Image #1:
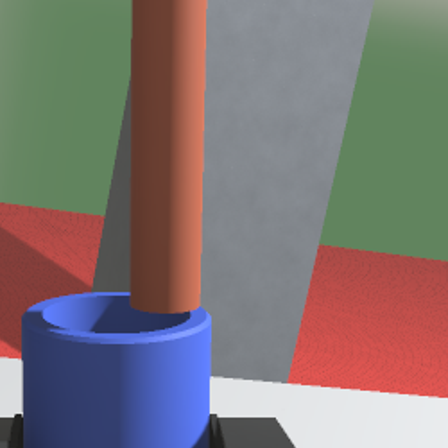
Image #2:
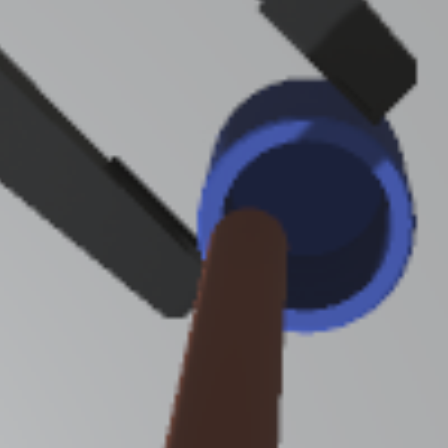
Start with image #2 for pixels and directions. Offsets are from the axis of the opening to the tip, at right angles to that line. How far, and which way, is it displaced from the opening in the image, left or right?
5 mm left

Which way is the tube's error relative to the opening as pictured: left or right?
Left

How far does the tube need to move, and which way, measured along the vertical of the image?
2 mm toward the top

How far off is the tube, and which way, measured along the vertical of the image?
2 mm toward the bottom
